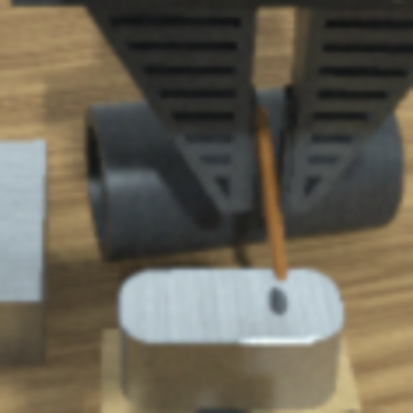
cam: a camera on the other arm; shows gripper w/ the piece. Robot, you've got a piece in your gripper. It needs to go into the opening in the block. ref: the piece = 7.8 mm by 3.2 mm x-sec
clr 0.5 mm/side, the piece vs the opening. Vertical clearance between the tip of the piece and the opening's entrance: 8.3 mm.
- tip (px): (280, 270)
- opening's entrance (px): (277, 301)
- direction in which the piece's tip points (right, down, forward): [0.09, 0.80, 0.59]
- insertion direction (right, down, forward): [-0.07, 0.85, 0.52]
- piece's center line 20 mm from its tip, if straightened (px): (287, 188)
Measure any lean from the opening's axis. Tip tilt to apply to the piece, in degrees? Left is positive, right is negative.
+9°
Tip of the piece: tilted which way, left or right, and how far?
9° to the right
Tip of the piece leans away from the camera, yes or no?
Yes
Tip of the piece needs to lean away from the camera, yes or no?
No
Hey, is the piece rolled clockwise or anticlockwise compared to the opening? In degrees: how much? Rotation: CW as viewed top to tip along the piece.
Hard to tell from this view: somewhere between 11 degrees clockwise and 24 degrees anticlockwise. A closer look or another angle would help.
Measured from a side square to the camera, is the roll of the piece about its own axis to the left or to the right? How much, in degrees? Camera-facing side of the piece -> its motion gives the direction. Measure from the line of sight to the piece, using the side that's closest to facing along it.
Hard to tell from this view: somewhere between 12 degrees left and 23 degrees right. A closer look or another angle would help.
